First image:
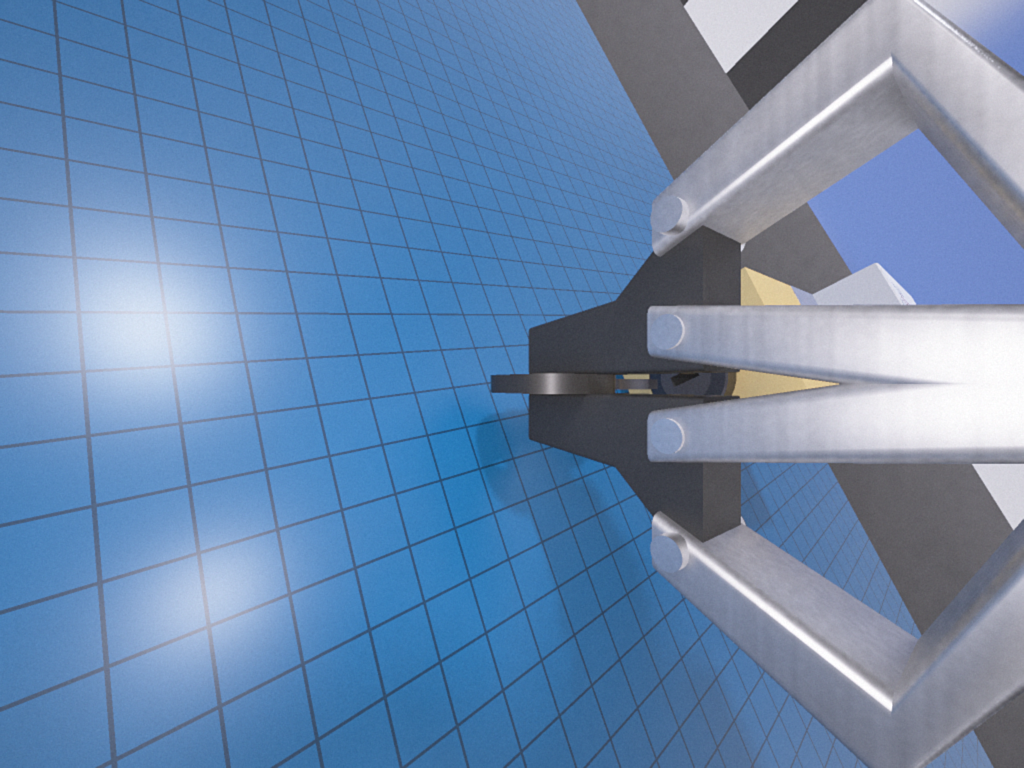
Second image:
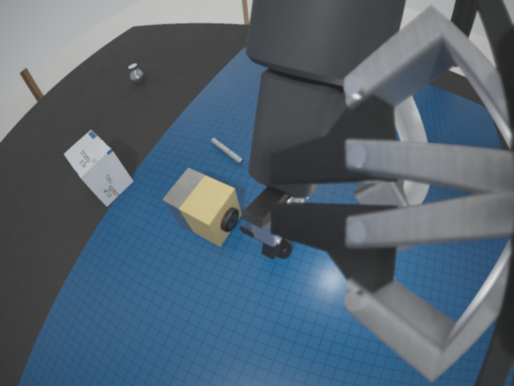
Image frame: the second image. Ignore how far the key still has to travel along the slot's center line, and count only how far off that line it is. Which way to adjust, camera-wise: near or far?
Near.

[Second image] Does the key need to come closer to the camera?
Yes.

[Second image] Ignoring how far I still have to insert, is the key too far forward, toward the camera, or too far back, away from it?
It's too far back.

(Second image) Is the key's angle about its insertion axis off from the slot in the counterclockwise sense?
No.

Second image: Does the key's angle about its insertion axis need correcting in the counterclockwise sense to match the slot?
Yes.

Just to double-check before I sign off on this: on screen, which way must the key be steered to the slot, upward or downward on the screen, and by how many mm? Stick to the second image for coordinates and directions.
Upward, 2 mm

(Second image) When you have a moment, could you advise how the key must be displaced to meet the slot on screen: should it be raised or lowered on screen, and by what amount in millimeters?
Raised, 2 mm

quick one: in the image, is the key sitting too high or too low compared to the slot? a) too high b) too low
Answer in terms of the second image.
b
